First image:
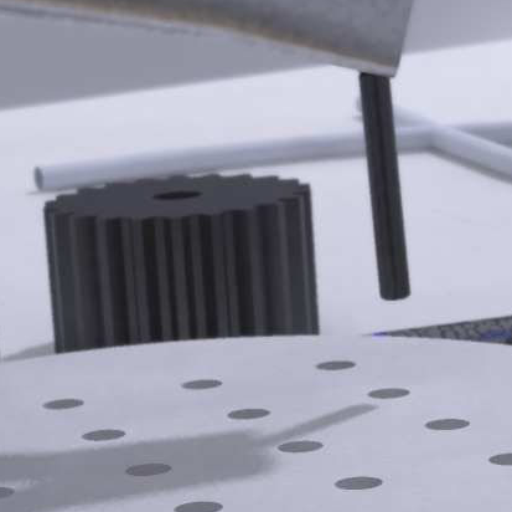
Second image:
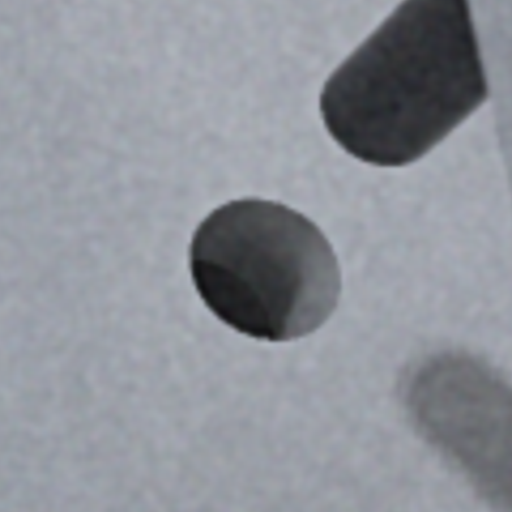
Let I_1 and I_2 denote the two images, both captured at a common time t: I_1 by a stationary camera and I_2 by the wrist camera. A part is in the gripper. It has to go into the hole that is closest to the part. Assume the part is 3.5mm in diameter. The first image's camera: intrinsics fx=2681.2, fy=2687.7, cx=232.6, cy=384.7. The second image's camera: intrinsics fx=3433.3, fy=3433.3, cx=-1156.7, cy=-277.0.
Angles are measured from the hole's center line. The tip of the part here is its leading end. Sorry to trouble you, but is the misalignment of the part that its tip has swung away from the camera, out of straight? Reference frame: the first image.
No

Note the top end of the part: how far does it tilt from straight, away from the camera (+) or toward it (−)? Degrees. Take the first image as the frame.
2°

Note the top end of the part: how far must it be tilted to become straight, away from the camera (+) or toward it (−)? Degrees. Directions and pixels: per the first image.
-2°

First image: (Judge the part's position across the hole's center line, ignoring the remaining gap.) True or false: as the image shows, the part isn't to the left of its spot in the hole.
True

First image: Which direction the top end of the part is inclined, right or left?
It is inclined to the left.

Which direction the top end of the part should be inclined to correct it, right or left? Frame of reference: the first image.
It should be inclined to the right.
